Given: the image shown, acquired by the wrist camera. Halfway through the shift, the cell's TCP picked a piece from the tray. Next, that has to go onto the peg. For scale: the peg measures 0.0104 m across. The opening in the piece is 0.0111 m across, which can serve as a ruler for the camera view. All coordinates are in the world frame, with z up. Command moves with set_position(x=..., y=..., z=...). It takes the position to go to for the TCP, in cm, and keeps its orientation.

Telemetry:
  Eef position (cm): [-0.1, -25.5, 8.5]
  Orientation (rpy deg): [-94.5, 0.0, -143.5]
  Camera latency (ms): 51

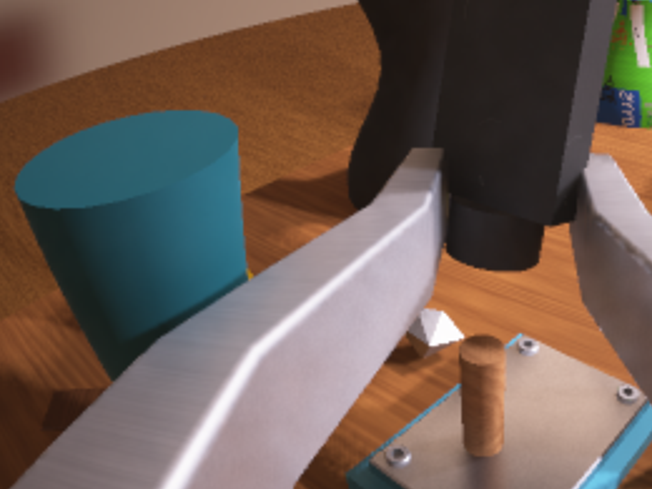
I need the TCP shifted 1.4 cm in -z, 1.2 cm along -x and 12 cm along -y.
set_position(x=-1.3, y=-37.5, z=7.1)
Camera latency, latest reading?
51 ms
